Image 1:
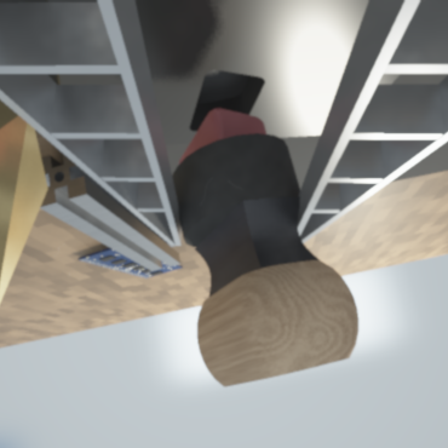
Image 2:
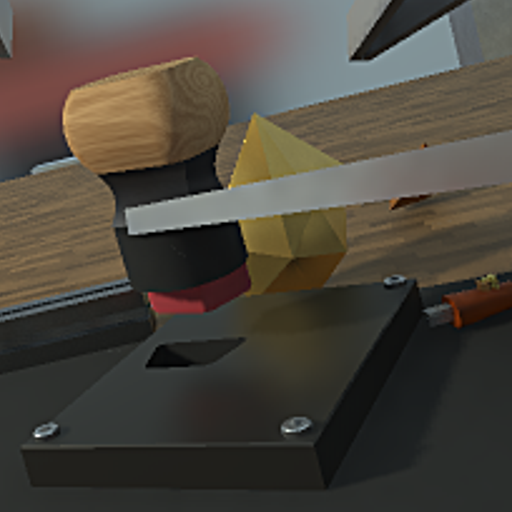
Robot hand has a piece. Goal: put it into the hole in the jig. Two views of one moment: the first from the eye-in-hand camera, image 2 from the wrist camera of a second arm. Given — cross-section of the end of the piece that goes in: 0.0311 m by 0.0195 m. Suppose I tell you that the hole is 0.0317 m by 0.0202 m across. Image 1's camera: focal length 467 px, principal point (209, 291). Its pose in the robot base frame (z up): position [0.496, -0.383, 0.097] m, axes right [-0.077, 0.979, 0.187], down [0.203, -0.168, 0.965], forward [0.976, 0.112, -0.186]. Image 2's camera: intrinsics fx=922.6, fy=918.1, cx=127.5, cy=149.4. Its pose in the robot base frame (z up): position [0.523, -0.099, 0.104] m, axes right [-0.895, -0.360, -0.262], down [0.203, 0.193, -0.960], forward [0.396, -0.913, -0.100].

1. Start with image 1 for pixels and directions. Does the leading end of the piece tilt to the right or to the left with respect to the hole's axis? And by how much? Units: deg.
left, 3 degrees
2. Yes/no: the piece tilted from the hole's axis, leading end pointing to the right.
no
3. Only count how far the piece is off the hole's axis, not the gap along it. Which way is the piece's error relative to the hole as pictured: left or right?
Left
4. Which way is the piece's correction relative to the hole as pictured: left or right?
Right
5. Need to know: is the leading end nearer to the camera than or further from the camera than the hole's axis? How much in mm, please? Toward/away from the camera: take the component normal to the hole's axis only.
nearer, 6 mm
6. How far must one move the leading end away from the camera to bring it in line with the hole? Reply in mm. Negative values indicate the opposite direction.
6
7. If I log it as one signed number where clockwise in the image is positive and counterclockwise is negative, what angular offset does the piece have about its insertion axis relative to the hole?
11°
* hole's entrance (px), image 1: (226, 102)
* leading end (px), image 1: (220, 138)
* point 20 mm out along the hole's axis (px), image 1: (239, 159)
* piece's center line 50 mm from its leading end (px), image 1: (262, 296)
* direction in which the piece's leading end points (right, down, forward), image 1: [-0.23, -0.96, 0.18]
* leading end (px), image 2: (197, 300)
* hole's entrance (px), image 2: (190, 353)
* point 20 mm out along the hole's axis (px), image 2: (173, 291)
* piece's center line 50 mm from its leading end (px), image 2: (153, 145)
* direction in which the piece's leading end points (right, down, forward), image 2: [0.27, 0.95, 0.14]
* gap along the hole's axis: 15 mm
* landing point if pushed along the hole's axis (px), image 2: (209, 345)
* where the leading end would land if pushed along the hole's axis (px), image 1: (211, 95)
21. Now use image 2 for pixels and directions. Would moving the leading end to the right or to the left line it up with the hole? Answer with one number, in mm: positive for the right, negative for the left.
-6
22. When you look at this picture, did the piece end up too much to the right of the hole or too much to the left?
right
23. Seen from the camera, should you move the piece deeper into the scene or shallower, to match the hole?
Shallower
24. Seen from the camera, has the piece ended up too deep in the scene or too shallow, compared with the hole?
Too deep
